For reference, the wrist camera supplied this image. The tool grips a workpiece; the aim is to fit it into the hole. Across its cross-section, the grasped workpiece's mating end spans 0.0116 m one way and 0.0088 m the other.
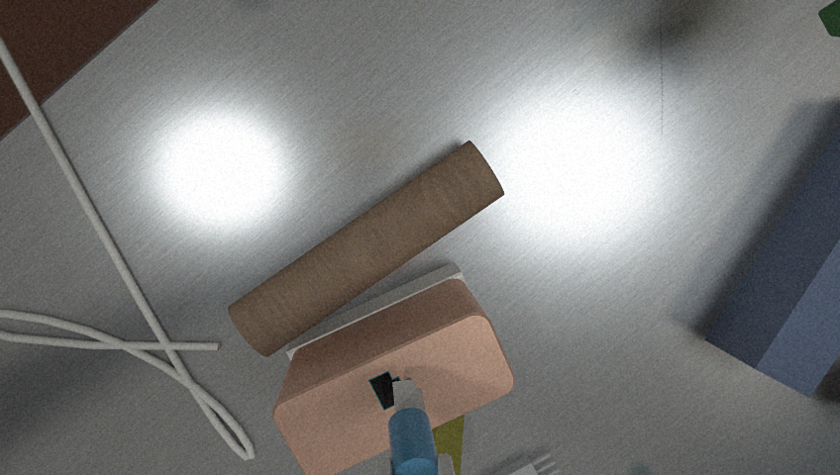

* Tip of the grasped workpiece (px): x=404, y=395
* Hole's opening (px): x=386, y=390
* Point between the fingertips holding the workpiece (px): x=414, y=465
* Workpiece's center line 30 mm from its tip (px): x=415, y=472
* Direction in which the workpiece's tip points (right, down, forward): [-0.13, -0.36, 0.93]
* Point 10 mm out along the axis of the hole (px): x=387, y=406
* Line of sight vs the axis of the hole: 28°
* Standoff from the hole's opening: 9.2 mm
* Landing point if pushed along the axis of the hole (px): x=402, y=381
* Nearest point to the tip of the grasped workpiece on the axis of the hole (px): x=387, y=405
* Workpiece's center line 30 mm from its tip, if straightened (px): x=412, y=454

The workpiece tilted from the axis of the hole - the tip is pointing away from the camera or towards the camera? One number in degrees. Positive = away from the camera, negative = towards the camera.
-10

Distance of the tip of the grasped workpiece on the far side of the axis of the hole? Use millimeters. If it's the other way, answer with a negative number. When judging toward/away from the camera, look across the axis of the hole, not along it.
-2.7

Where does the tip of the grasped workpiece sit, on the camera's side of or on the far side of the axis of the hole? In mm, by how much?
Camera's side, 2.7 mm

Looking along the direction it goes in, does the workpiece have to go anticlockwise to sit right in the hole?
Yes

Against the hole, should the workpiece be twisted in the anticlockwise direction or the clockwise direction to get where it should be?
anticlockwise

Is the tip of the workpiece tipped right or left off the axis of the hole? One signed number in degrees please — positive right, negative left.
-1

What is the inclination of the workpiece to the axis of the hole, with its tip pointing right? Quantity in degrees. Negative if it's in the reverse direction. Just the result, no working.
-1
